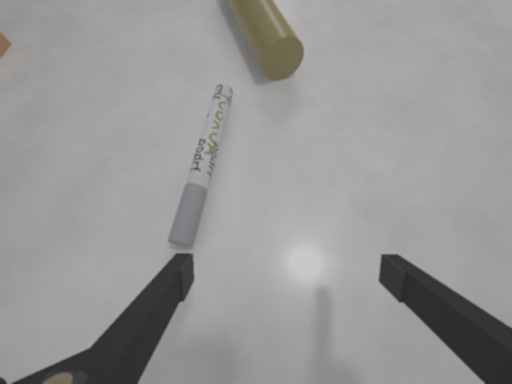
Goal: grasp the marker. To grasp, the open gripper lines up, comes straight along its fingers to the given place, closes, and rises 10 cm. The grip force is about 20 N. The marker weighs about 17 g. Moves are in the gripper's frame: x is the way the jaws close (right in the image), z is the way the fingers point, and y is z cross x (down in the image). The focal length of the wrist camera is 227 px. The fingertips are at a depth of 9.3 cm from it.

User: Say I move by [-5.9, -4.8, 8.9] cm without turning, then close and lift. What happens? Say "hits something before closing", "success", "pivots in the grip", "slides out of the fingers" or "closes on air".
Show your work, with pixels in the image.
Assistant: Open fingertips: [145, 151] and [244, 151]
Their height above the table: 1.1 cm
Way in: clear.
The fingers overlap it by 1.0 cm from their tips.
Width at the pads: 1.6 cm
Once gripped, the pads press on it about 10° from head-on.
Weight: about 17 g
Center of mass: [206, 154]
The pads can hold that.
Answer: success

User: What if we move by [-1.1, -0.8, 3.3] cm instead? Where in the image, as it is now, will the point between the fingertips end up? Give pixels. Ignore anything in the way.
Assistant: [258, 224]

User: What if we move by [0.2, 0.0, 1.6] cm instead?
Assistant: [286, 251]
